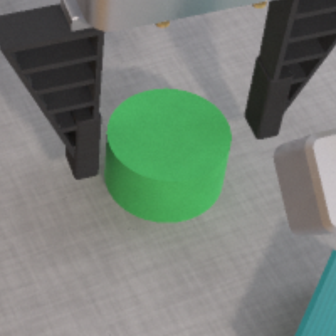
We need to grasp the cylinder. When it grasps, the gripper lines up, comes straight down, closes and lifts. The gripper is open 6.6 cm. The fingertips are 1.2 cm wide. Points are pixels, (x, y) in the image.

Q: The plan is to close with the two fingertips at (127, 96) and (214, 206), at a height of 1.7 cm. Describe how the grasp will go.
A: It's held firmly, and lifts cleanly.
